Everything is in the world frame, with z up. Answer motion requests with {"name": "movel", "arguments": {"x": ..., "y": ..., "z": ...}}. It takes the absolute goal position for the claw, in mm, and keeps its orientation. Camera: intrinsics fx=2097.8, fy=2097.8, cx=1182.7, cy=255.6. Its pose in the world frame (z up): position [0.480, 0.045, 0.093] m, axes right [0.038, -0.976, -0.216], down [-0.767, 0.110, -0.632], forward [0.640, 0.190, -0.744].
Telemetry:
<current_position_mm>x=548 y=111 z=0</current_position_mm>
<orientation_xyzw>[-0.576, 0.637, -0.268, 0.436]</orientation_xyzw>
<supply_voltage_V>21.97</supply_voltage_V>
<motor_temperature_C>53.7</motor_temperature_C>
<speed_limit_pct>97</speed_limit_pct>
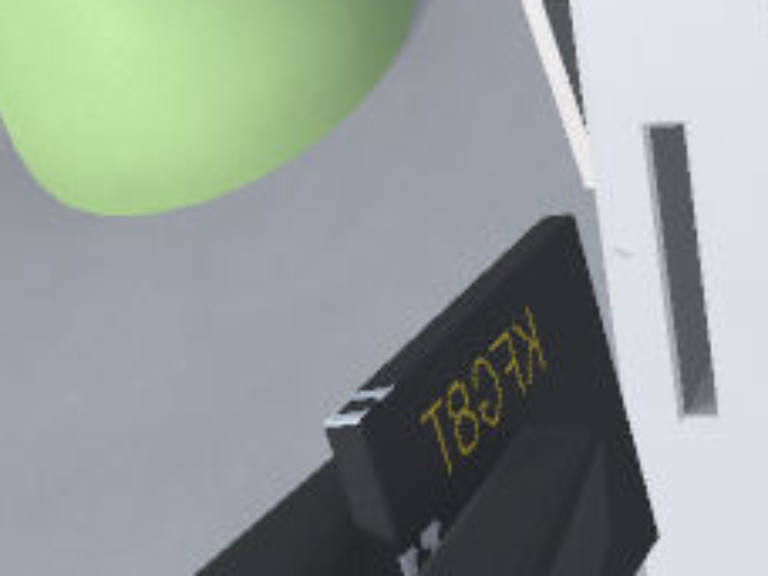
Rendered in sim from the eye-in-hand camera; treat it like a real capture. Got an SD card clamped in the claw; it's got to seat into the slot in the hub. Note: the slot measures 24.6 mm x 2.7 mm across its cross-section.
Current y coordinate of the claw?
111 mm
